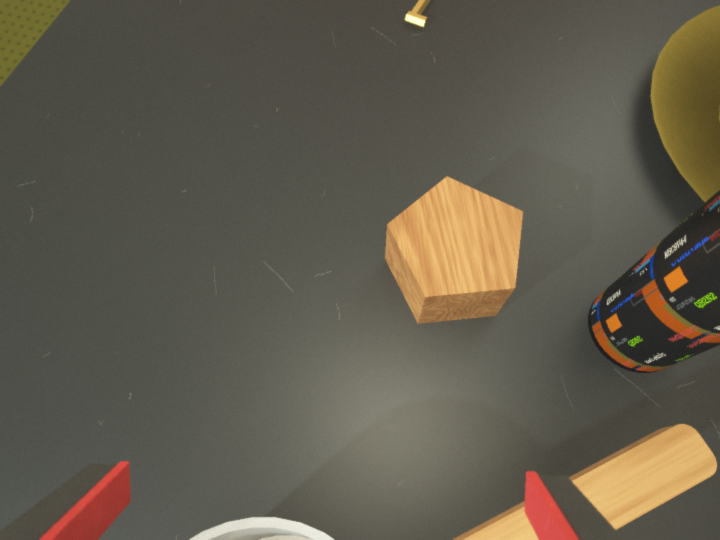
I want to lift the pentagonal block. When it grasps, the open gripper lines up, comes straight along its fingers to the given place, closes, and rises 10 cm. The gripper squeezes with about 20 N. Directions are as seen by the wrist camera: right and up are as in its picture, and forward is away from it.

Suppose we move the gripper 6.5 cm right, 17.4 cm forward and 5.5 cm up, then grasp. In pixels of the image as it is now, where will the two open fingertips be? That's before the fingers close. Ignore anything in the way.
(384, 256) and (539, 258)

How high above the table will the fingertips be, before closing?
2.5 cm

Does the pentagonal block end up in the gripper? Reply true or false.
true

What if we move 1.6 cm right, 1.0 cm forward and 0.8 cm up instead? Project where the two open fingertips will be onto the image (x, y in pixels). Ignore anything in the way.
(215, 433) and (578, 441)

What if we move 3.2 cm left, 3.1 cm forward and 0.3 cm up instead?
(69, 424) and (375, 431)

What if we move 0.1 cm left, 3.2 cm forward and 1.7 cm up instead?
(176, 377) and (483, 383)

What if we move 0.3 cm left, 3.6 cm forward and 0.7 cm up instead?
(176, 406) and (474, 412)
